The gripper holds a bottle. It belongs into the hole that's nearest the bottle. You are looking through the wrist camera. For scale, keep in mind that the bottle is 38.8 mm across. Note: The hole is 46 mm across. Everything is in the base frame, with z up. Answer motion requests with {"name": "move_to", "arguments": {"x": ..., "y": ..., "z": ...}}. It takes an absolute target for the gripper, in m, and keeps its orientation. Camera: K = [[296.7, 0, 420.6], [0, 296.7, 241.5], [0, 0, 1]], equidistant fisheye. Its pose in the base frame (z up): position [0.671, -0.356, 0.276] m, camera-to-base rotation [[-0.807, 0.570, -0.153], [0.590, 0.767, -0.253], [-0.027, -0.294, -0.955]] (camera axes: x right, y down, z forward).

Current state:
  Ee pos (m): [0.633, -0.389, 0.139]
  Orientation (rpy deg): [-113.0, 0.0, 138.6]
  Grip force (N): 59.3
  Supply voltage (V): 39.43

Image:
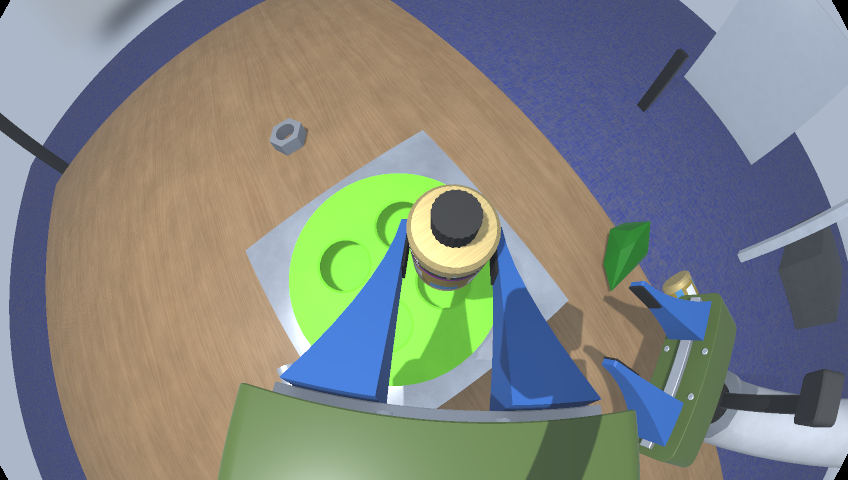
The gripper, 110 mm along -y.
{"name": "move_to", "arguments": {"x": 0.633, "y": -0.499, "z": 0.139}}

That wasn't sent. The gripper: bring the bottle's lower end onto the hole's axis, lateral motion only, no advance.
{"name": "move_to", "arguments": {"x": 0.630, "y": -0.388, "z": 0.139}}
